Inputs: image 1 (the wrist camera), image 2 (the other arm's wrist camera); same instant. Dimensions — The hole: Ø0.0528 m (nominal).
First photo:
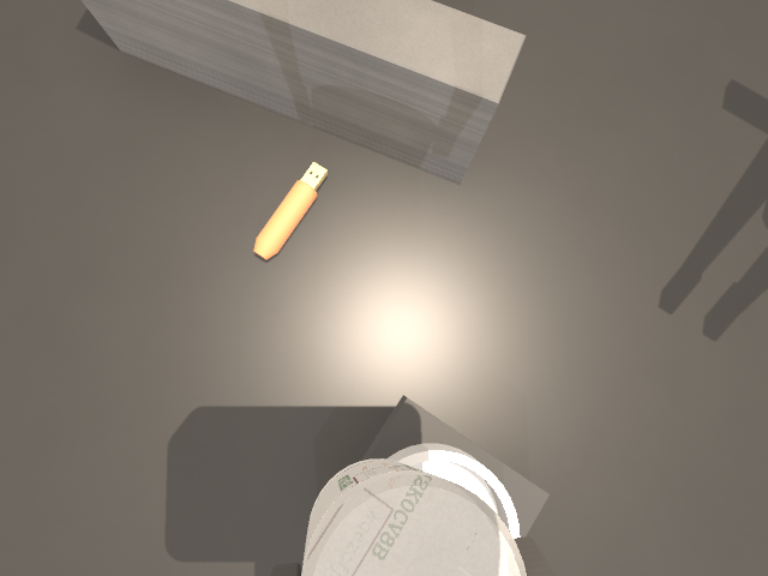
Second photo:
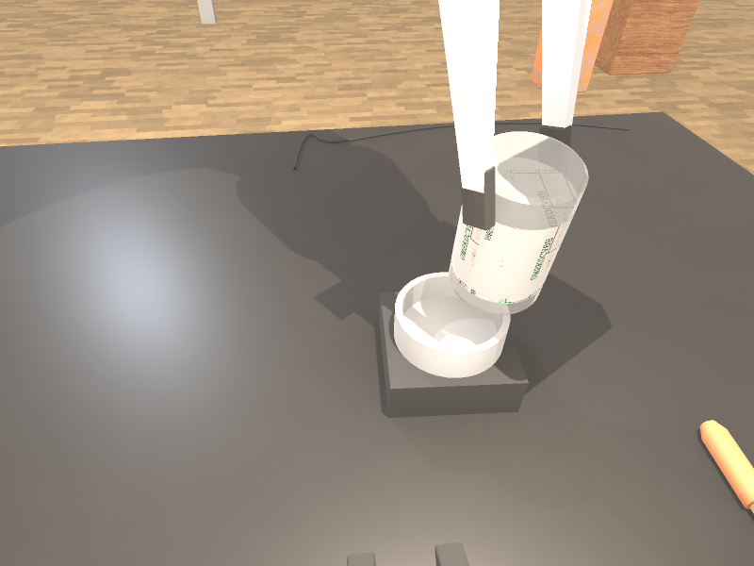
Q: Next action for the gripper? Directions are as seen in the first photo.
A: Tilt the held container's rear end 7° left and 5° away from the camera, pivoting on its leading end. Shift the held container 20.8 mm right and 10.5 mm away from the camera. Then push it straight in.
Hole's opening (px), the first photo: (438, 535)
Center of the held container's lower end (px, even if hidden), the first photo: (377, 531)
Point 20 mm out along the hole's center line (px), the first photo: (447, 555)
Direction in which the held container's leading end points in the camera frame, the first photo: [-0.11, 0.28, 0.95]
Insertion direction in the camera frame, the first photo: [-0.01, 0.17, 0.99]
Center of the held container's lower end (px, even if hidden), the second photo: (493, 280)
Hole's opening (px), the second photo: (452, 309)
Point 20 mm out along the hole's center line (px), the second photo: (457, 281)
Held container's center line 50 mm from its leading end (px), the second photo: (515, 208)
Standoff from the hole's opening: 12.4 mm
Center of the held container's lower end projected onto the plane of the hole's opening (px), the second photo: (489, 297)
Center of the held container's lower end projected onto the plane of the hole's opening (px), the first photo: (376, 520)
